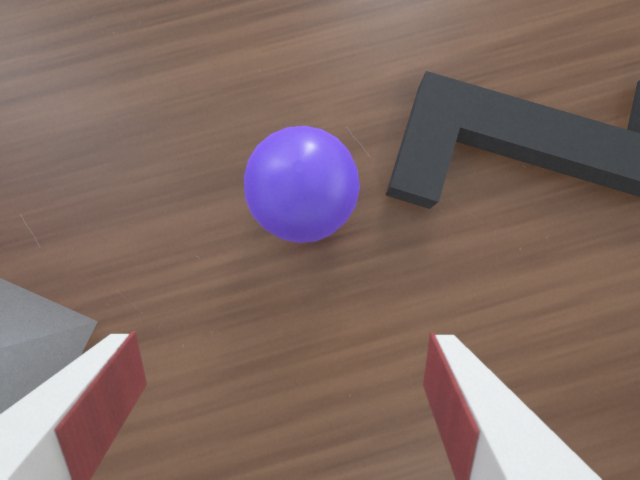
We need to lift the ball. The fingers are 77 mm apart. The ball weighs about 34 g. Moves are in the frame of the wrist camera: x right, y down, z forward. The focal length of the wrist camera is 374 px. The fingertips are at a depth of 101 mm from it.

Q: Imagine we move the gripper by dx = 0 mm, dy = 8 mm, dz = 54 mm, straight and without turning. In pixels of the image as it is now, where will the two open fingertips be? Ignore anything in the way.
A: (204, 336) and (389, 336)

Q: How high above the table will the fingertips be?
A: 16 mm

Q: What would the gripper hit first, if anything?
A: Nothing
